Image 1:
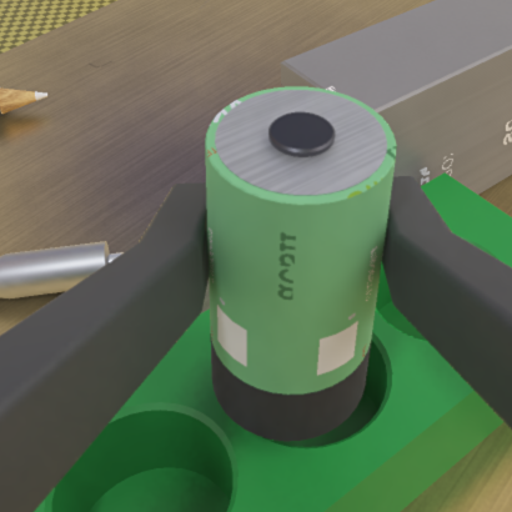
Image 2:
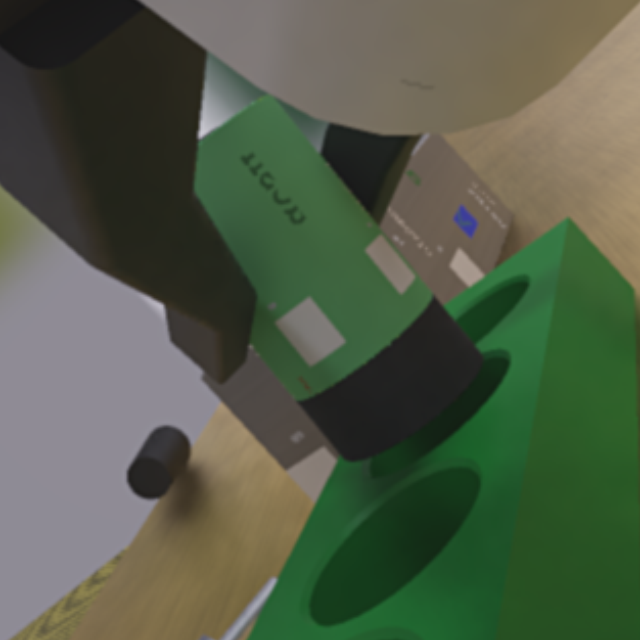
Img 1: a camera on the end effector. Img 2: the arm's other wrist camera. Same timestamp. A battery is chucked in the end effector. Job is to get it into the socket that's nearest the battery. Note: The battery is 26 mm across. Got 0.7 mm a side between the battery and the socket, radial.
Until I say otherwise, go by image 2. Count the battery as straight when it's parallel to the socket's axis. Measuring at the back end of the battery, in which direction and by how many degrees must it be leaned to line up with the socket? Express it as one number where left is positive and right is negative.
+3°

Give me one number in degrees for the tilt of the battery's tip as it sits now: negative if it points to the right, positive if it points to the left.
+3°

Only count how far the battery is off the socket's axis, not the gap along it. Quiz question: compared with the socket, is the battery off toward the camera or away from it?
Toward it

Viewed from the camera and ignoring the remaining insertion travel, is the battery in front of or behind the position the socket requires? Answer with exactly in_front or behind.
in_front

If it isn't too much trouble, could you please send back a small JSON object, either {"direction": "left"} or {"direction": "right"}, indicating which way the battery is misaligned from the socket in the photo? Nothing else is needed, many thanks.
{"direction": "left"}

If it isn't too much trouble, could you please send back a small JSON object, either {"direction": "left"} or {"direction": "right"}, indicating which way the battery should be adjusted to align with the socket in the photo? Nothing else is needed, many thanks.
{"direction": "right"}
